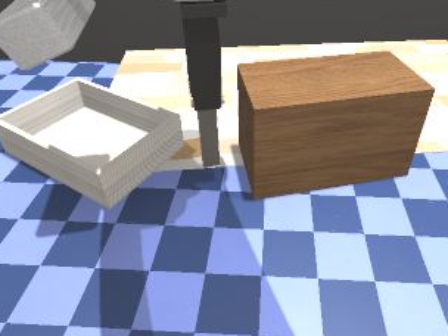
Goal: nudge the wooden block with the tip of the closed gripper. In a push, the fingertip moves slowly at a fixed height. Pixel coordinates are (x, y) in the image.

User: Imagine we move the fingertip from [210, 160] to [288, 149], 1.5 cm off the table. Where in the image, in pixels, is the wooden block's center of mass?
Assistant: [324, 121]

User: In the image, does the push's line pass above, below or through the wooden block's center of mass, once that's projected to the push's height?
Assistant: Through it

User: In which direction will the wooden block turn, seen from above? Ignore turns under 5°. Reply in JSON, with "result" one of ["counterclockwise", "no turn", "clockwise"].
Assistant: {"result": "no turn"}
